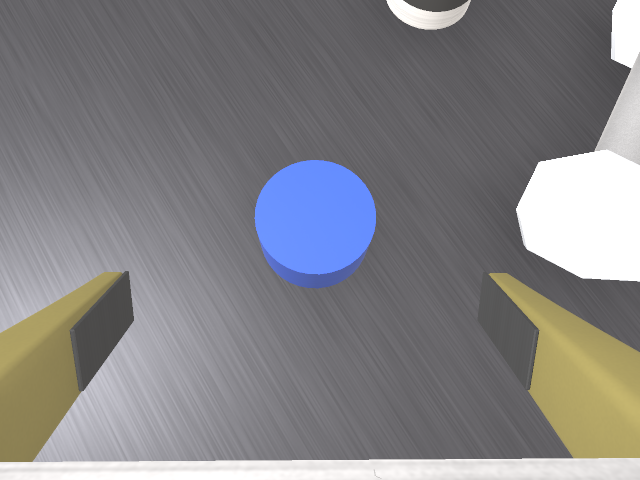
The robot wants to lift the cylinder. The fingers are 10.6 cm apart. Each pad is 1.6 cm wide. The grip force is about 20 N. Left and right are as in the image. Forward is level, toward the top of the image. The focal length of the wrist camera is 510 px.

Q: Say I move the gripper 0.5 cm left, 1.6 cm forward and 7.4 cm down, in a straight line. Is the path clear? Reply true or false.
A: true
